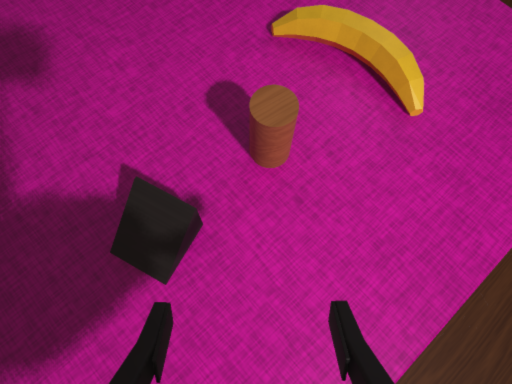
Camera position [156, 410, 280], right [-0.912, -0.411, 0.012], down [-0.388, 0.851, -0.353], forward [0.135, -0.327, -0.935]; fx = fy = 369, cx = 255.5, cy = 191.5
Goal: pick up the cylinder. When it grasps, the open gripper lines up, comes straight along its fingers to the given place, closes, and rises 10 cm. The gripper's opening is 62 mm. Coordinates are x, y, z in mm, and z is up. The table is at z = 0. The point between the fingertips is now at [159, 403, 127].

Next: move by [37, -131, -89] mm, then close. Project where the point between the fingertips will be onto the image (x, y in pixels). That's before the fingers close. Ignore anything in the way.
[279, 129]

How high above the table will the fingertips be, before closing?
38 mm

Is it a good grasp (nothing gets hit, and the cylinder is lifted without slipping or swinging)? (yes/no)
yes
